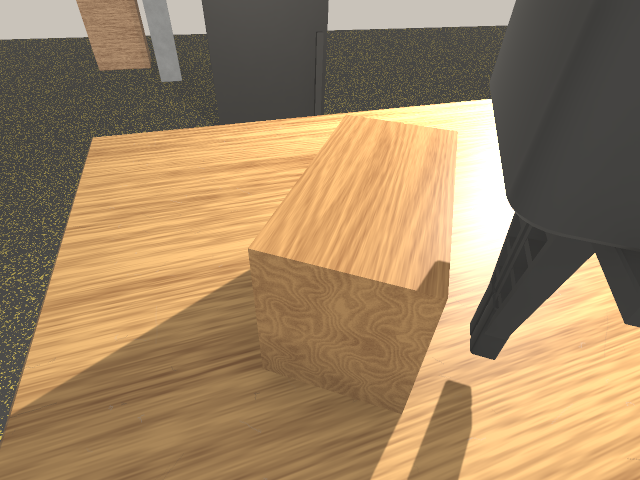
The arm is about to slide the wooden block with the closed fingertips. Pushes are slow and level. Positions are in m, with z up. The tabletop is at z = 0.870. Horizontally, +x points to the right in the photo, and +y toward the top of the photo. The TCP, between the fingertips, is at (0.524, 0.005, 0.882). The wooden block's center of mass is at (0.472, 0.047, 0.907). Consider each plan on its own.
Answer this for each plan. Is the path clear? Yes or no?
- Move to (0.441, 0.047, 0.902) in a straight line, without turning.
No
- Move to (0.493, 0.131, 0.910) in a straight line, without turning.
No
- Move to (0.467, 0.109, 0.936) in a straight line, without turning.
No
